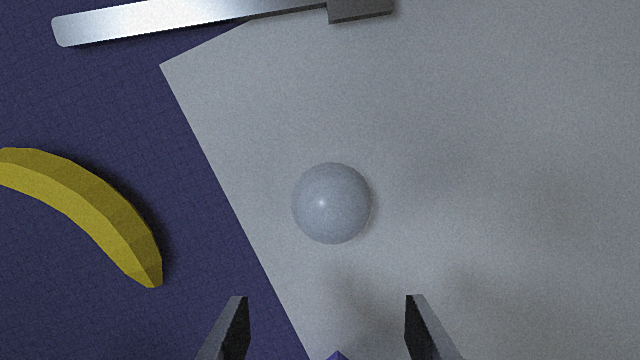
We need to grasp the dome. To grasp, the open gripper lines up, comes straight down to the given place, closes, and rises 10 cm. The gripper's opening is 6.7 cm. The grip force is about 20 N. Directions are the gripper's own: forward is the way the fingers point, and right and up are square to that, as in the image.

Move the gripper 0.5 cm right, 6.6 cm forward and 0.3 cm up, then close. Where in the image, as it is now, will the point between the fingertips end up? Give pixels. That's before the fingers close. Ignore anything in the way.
(334, 246)

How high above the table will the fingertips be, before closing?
1.8 cm

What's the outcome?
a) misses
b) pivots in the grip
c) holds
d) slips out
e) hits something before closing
d
